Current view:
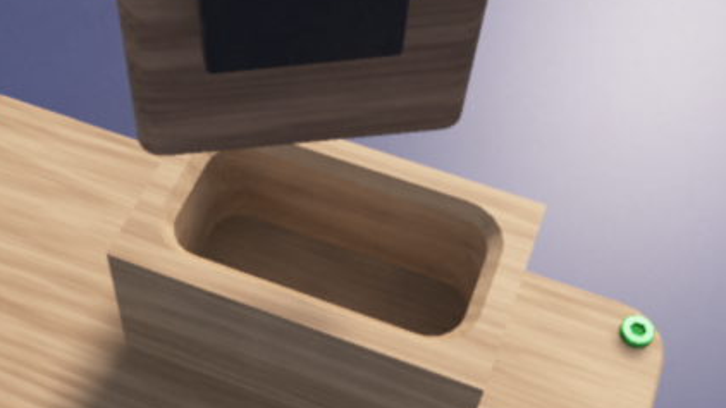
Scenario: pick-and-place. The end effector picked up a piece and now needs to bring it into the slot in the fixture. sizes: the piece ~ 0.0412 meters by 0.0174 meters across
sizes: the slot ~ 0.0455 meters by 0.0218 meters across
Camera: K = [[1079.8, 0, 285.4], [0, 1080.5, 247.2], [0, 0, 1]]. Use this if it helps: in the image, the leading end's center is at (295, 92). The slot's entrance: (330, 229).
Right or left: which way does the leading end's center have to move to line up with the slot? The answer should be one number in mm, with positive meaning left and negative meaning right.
-6
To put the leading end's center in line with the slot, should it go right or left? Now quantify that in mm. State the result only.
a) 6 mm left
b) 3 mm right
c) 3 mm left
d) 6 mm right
d
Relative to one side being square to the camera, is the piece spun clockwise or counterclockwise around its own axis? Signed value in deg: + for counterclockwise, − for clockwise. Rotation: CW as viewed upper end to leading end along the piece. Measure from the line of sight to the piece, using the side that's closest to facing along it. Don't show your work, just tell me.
9.5
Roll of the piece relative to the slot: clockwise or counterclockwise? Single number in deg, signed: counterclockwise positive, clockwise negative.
29.8
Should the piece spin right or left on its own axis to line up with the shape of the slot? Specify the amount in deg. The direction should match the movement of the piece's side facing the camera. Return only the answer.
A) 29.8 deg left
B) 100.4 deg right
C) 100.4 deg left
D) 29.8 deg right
A
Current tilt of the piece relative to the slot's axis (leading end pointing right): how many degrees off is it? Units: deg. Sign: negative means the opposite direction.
0.0
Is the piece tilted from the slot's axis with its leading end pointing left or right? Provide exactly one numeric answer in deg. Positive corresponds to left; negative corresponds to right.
0.0
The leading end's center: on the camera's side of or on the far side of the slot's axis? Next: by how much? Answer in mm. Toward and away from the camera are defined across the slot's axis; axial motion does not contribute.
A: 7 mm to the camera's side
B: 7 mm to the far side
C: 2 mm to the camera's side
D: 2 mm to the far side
D
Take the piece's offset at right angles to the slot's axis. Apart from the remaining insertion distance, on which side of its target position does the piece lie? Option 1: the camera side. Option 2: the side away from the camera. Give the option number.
2
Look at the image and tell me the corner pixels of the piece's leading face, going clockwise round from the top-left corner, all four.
(135, 59), (435, 33), (462, 127), (142, 157)
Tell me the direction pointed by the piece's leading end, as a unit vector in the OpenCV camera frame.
[-0.02, 0.55, 0.83]
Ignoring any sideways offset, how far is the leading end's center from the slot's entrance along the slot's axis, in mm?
27 mm
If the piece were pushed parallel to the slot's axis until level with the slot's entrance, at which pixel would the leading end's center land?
(291, 213)
